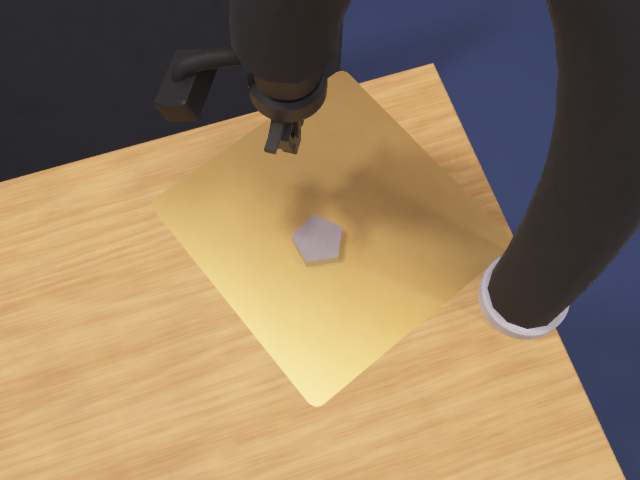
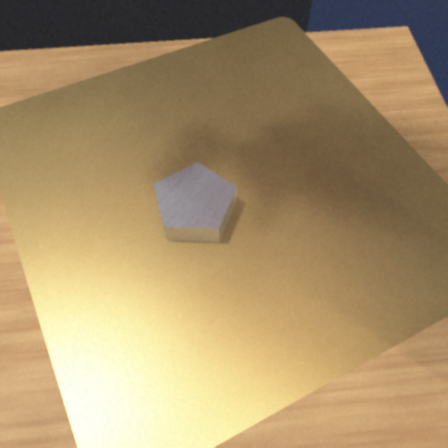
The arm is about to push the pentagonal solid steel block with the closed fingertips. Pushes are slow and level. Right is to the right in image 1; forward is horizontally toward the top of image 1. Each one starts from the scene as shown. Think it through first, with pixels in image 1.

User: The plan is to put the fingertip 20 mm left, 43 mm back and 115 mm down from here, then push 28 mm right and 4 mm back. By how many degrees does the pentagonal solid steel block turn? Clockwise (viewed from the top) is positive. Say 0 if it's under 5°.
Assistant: Center of mass: (318, 241)
Path: (275, 235) to (302, 238)
The line of the push goes through the center of mass.
That leaves almost no lever to turn it.
Answer: 0

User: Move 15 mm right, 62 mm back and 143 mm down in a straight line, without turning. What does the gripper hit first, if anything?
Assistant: Path of the gripper's tip: (291, 145) to (308, 261)
Height above the table: 125 mm to -18 mm
After 119 mm, a finger hits the pentagonal solid steel block at (299, 234).
Answer: The pentagonal solid steel block
